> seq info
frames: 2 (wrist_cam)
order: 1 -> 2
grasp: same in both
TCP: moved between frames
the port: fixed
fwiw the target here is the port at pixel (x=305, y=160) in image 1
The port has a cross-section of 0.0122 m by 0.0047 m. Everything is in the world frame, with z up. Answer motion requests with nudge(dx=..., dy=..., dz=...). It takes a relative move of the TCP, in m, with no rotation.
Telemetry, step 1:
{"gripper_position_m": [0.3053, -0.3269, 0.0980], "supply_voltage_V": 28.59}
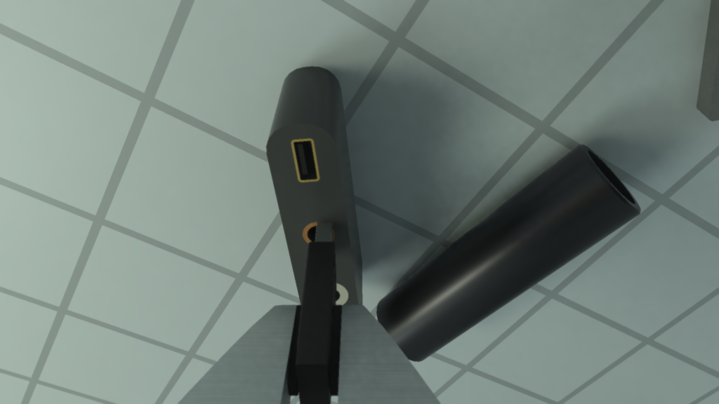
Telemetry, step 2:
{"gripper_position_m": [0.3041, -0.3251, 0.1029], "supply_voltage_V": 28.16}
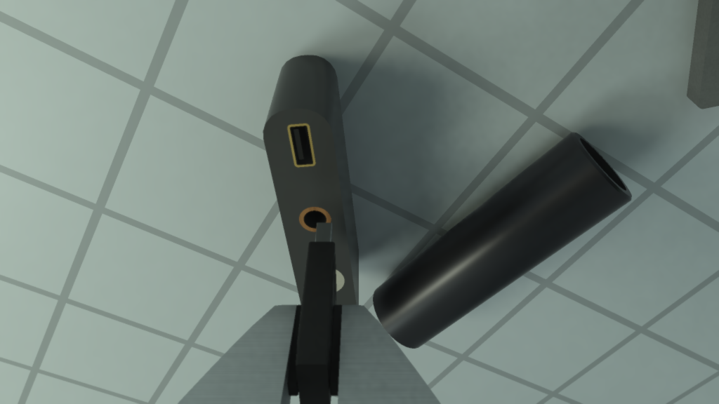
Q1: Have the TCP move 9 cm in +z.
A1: nudge(dx=0.0000, dy=0.0000, dz=0.0900)
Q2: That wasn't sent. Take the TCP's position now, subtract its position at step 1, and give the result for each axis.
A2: [-0.0012, 0.0018, 0.0049]
